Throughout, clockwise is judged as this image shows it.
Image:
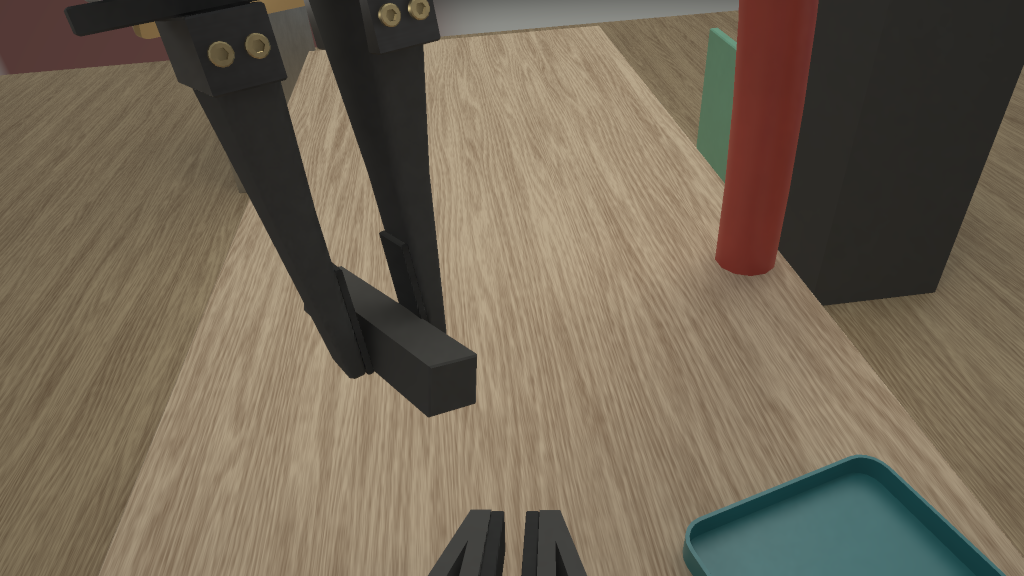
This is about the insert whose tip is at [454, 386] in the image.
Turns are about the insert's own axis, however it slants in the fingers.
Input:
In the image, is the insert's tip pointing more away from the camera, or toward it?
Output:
Toward
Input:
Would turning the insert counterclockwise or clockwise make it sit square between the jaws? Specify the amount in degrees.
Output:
Counterclockwise, 15 deg
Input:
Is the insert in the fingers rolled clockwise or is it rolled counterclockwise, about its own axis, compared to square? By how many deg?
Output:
Clockwise, 15 deg
